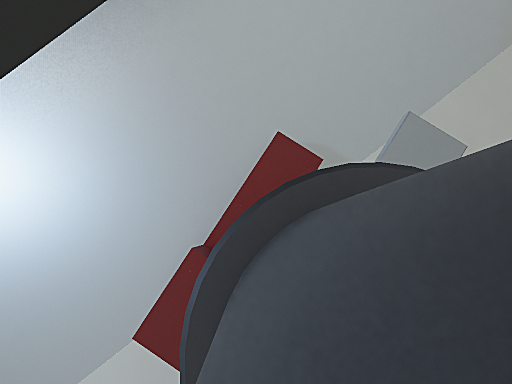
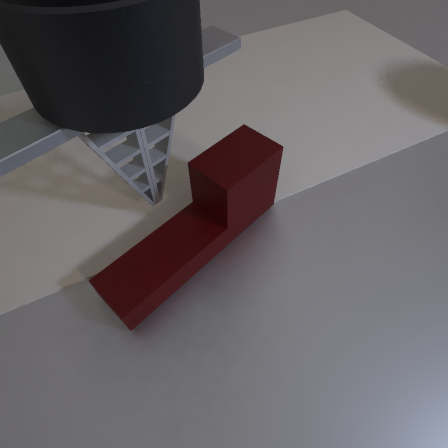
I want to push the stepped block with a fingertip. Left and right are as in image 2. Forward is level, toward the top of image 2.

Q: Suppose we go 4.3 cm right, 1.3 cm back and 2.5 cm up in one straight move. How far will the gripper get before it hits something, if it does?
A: About 2.2 cm
